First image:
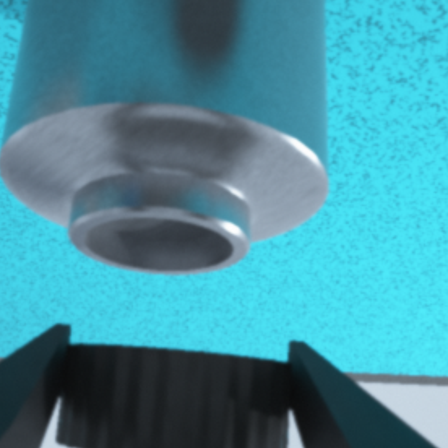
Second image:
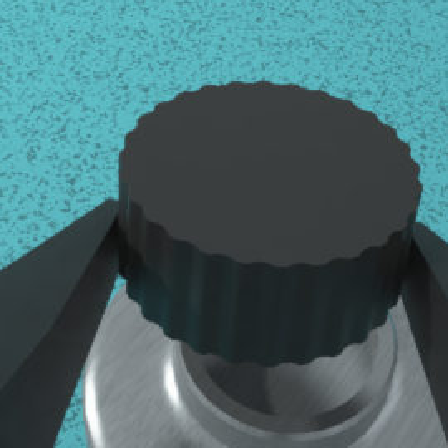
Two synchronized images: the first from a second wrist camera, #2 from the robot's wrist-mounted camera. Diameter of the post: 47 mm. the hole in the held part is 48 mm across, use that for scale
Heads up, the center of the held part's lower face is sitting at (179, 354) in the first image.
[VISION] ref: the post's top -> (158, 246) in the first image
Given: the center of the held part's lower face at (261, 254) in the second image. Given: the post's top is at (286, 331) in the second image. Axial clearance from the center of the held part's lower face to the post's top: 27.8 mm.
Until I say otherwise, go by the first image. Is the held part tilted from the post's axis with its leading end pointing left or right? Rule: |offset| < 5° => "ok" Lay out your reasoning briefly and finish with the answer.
Leading end at (179, 354)
20 mm back along its center line: (171, 442)
If it were straight, that would be at (173, 442)
The difference has a component of 1.4 px left
At about 4.35 px/mm, that's 1.4 / 4.35 = 0.3 mm
Its back end leans asin(0.3 / 20) = 1° that way, so its leading end points right
So: ok

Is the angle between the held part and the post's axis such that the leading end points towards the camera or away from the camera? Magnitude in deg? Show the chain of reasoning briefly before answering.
If it were straight, the held part would be seen about 78° from end-on
It's seen about 87° from end-on
Its back end leans 87 - 78 = 9° away from the camera, so its leading end points towards the camera
So: 9° towards

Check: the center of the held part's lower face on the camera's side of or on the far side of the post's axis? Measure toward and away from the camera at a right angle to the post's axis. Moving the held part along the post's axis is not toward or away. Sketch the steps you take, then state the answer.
The first image: leading end at (179, 354), post at (158, 246)
The second image: leading end at (261, 254), post at (286, 331)
Let g be the gap along the axis, d the offset away from the first image's camera, and s the offset to the right in the first image
s ≈ 7.0 mm
In the first image it looks 25.2 mm out along the axis: 0.94 g + 0.35 d - 0.01 s = 25.2
In the second image it looks 13.0 mm out along the axis: 0.56 g + 0.83 d - 0.09 s = 13.0
Solving: g = 27.7 mm, d = -2.3 mm
So: Camera's side
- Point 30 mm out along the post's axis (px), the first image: (149, 363)
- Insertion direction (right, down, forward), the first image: [0.06, -0.91, 0.40]
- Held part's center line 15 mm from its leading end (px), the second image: (268, 191)
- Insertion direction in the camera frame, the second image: [-0.06, 0.77, 0.63]
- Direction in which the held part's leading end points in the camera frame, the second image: [-0.09, 0.86, 0.49]
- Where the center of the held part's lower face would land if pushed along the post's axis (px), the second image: (252, 338)
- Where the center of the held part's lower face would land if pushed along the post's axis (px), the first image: (186, 245)
